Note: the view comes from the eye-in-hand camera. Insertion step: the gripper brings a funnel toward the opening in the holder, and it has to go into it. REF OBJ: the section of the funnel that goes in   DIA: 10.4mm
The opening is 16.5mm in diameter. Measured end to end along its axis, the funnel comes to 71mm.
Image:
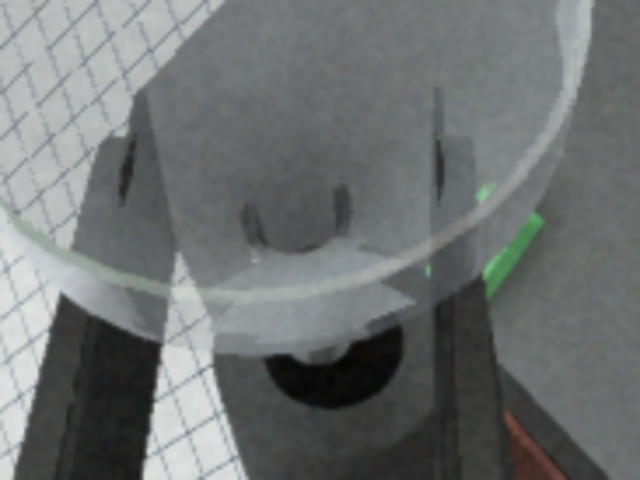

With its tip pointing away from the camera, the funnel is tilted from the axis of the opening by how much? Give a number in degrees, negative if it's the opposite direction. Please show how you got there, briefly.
If it were straight, the funnel would be seen about 30° from end-on
It's seen about 19° from end-on
Its tail end leans 30 - 19 = 11° closer to the camera, so its tip points farther from the camera
So: 11
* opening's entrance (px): (333, 344)
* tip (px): (317, 330)
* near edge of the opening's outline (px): (343, 408)
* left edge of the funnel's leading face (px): (282, 336)

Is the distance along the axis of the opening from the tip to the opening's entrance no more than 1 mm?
yes
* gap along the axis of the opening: 0.9 mm
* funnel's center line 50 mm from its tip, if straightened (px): (269, 41)
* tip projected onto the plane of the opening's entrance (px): (318, 333)
